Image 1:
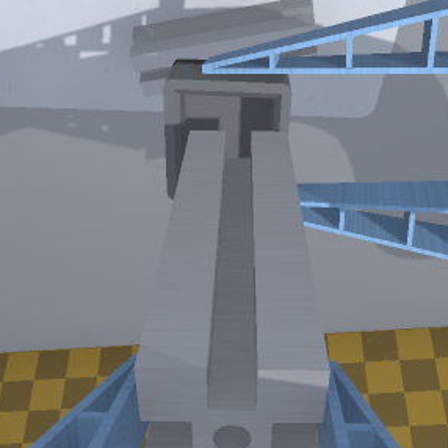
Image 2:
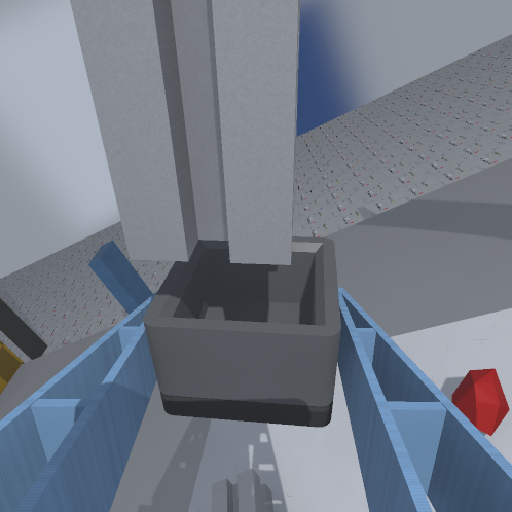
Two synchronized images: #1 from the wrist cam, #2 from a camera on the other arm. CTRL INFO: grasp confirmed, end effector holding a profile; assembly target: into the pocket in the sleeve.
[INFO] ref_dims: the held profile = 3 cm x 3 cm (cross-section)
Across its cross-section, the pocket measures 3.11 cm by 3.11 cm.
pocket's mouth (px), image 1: (226, 145)
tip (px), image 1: (238, 177)
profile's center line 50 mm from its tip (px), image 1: (236, 252)
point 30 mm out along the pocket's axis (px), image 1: (222, 180)
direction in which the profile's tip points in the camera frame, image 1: [0.00, -0.58, 0.81]
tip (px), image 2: (223, 225)
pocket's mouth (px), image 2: (251, 274)
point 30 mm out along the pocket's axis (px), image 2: (246, 151)
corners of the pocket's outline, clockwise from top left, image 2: (204, 242), (315, 246), (315, 318), (170, 310)
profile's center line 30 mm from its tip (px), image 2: (211, 71)
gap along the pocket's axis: 15.3 mm
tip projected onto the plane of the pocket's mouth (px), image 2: (228, 284)
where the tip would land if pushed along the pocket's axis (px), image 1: (238, 160)

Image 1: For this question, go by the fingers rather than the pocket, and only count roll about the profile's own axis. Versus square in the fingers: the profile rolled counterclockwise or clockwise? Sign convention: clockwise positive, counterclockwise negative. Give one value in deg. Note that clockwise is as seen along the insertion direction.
0

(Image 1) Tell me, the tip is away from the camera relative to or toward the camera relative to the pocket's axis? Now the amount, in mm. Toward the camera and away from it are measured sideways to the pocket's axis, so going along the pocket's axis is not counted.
away, 4.8 mm

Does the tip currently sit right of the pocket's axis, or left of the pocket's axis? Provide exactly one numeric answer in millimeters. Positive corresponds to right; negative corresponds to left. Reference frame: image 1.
4.7

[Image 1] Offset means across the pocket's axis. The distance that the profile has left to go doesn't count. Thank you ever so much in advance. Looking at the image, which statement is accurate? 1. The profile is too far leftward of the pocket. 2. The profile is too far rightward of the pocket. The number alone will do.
2

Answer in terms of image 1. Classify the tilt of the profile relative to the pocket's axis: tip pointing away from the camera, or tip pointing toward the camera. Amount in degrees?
away, 1°

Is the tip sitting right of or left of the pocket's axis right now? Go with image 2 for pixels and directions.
left
